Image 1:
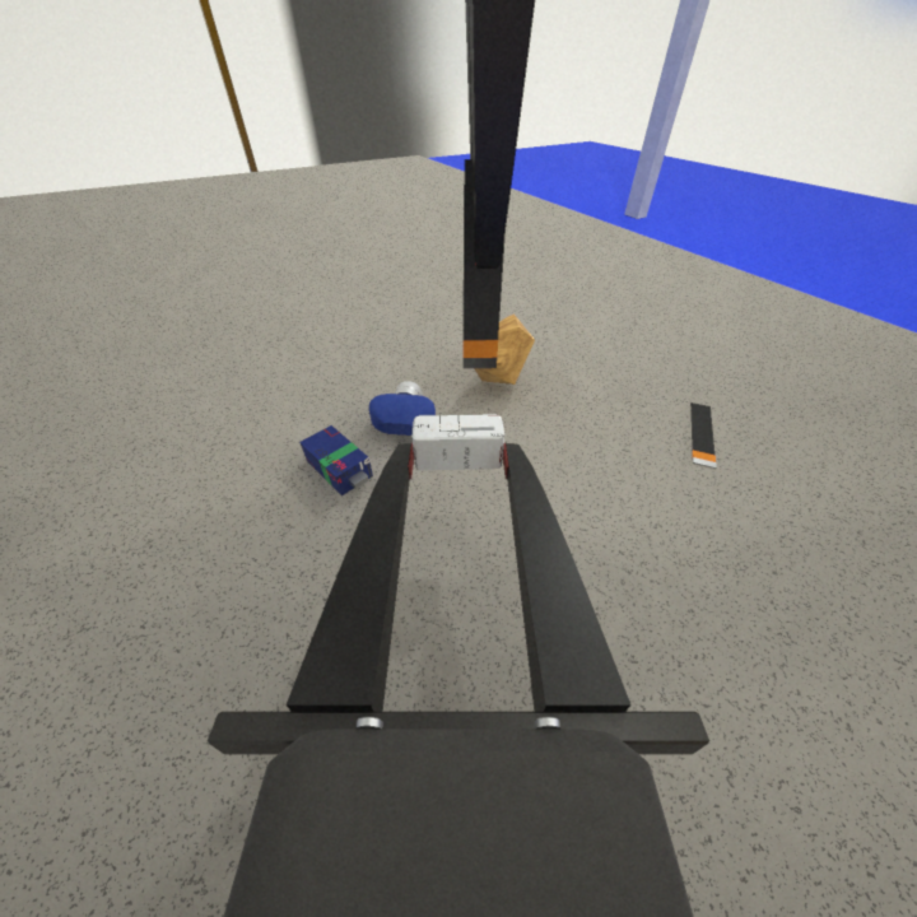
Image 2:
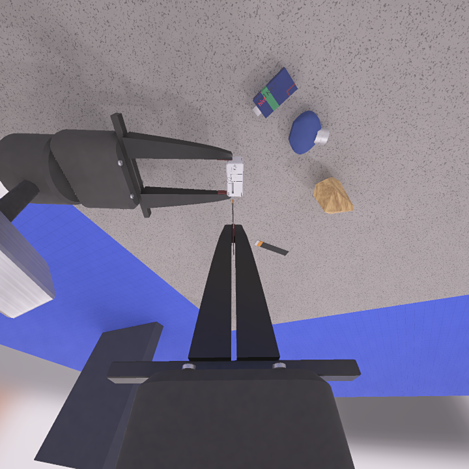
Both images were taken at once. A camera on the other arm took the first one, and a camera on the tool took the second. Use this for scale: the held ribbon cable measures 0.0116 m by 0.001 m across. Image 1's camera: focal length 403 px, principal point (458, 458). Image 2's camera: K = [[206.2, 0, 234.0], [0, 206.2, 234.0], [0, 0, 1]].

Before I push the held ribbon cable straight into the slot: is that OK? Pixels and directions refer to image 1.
Yes. It's lined up and straight, so slide it straight in.

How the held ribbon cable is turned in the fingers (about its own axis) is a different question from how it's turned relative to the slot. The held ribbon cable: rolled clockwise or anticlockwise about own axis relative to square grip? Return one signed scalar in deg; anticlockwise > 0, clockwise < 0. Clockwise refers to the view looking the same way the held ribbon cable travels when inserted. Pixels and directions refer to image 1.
0
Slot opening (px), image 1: (477, 428)
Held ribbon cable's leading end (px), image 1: (479, 367)
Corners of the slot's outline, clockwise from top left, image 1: (460, 427), (493, 426), (494, 430), (461, 430)
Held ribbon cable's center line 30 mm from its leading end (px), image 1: (482, 275)
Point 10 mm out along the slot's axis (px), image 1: (478, 406)
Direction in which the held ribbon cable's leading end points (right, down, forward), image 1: [0.00, 0.77, 0.64]
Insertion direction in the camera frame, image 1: [0.00, 0.76, 0.65]
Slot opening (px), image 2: (232, 187)
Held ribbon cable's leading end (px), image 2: (232, 202)
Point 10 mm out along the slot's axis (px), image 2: (232, 193)
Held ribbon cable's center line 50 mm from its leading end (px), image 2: (233, 241)
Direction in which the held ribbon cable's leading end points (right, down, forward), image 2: [-0.02, -0.67, 0.74]
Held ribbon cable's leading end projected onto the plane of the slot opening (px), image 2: (232, 187)
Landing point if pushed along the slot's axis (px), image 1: (477, 428)

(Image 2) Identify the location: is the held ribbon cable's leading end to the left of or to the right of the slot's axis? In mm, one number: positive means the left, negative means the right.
-0.2

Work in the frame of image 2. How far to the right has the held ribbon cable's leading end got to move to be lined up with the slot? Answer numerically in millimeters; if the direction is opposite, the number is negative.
-0.2
